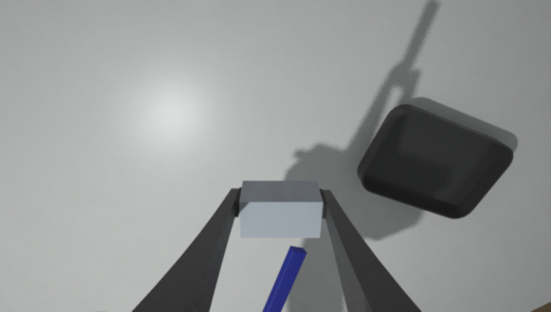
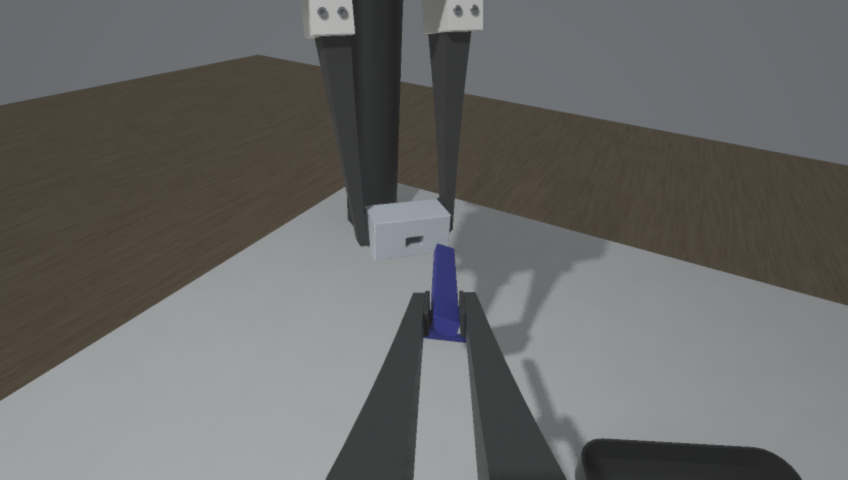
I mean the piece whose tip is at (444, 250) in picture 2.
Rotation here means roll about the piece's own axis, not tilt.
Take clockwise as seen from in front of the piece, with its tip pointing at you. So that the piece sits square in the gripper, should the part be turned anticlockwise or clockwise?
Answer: clockwise

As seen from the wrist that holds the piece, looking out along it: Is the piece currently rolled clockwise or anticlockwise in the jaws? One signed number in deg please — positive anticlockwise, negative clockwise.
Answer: -19
